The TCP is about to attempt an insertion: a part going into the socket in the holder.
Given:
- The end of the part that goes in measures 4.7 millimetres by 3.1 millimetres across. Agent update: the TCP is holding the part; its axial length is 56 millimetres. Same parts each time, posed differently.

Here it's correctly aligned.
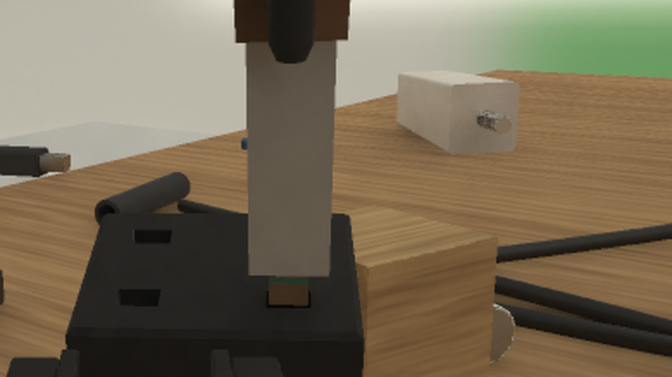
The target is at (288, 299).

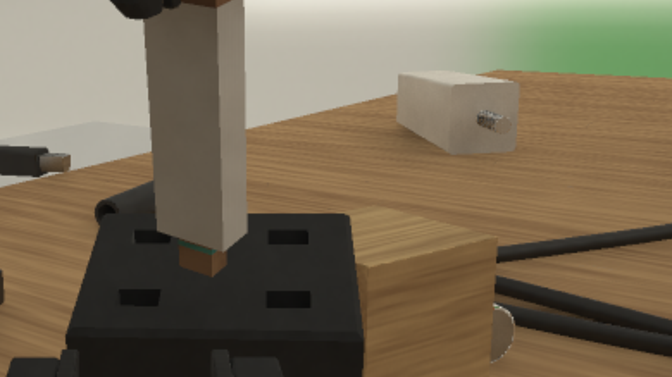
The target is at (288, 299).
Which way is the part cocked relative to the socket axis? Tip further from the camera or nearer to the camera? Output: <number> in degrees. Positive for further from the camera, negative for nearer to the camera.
1
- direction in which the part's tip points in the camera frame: [0.06, 0.86, 0.51]

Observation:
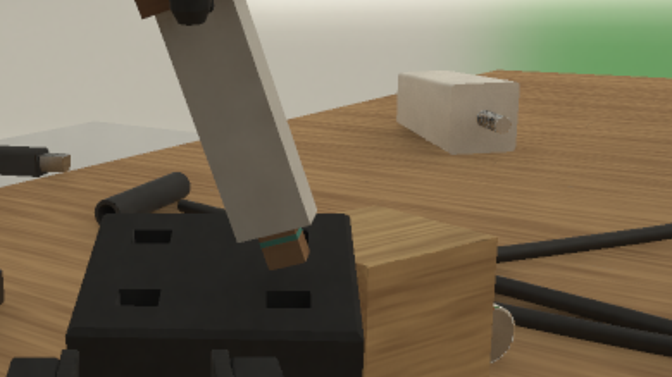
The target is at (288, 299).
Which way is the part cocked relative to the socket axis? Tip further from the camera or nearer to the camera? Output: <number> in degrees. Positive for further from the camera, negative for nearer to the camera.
-11
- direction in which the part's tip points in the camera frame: [0.35, 0.90, 0.25]

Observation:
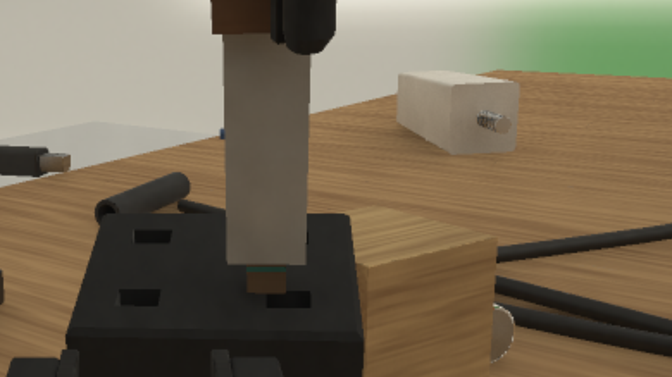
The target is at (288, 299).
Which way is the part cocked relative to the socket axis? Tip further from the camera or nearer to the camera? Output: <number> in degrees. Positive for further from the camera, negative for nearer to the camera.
0
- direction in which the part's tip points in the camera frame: [0.06, 0.87, 0.49]

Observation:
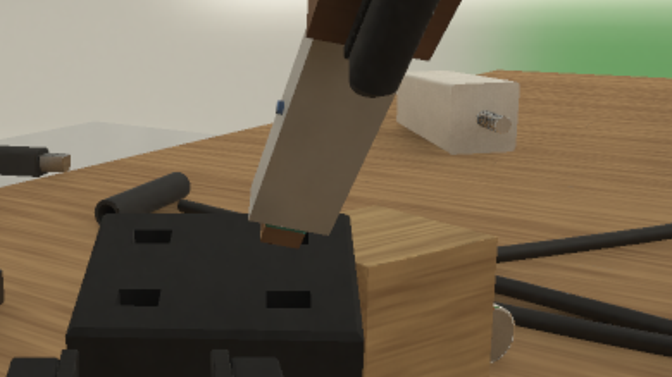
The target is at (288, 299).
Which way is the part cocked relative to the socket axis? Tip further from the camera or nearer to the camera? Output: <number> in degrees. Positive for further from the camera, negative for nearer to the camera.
23
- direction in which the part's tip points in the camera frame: [-0.13, 0.58, 0.80]

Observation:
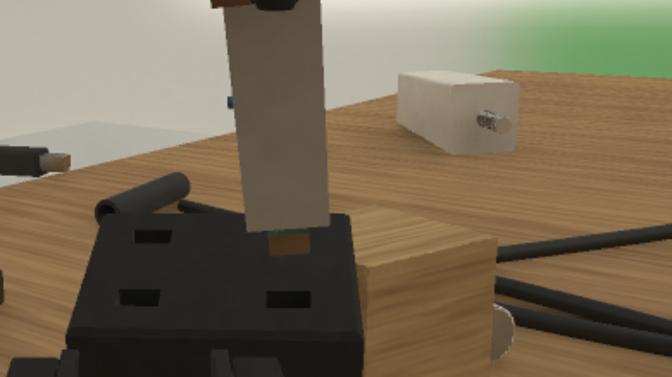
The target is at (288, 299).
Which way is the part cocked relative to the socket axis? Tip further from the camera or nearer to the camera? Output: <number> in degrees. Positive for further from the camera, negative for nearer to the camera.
10
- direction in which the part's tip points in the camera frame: [0.15, 0.76, 0.63]

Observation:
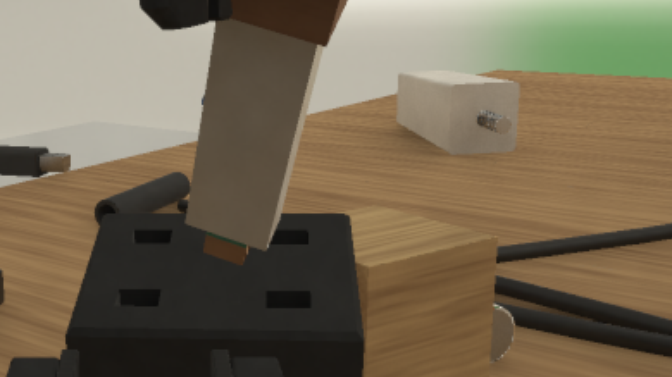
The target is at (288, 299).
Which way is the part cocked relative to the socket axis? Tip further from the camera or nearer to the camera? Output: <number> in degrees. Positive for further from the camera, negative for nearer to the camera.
18
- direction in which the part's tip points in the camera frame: [-0.07, 0.66, 0.75]

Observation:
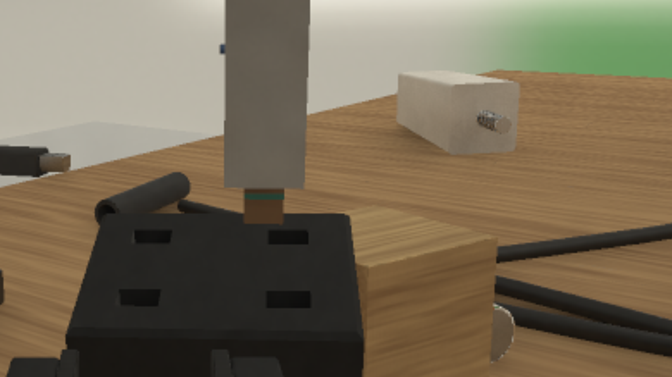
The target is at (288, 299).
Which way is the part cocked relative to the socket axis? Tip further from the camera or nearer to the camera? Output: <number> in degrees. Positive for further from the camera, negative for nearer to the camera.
-10
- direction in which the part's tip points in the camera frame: [0.02, 0.94, 0.35]
